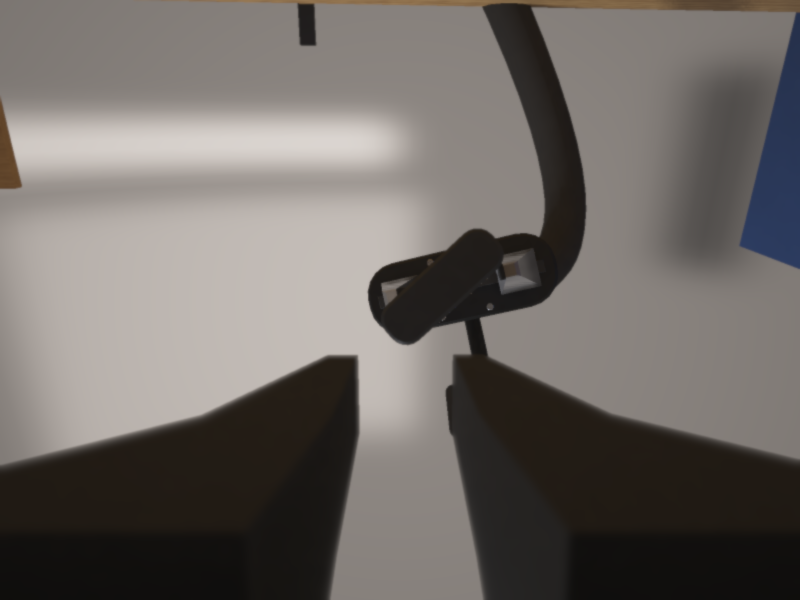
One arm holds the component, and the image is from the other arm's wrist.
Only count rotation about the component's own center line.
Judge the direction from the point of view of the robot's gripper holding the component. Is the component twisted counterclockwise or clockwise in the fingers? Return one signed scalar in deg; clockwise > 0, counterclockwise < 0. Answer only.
30
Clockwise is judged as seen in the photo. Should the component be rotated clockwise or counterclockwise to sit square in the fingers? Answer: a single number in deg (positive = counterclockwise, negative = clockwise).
-30
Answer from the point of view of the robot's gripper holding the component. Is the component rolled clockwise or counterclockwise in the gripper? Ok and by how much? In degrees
Clockwise, 30 deg
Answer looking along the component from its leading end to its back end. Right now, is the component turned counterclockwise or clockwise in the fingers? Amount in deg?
Counterclockwise, 30 deg
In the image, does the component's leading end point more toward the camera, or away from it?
Toward
